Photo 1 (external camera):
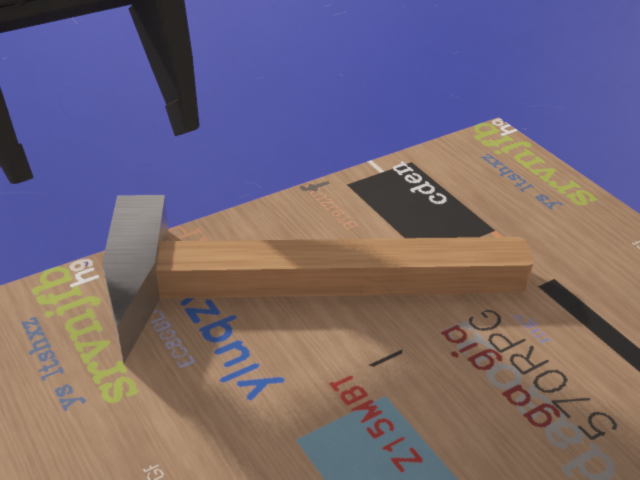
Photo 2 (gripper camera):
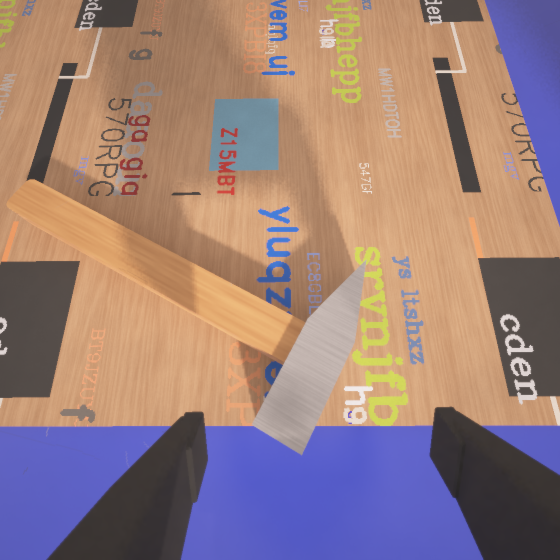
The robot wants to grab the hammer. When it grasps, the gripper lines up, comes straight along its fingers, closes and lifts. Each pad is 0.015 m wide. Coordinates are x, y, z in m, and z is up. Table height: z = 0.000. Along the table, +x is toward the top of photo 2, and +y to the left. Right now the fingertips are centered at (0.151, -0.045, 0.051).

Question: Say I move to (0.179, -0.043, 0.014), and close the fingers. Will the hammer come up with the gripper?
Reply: No.
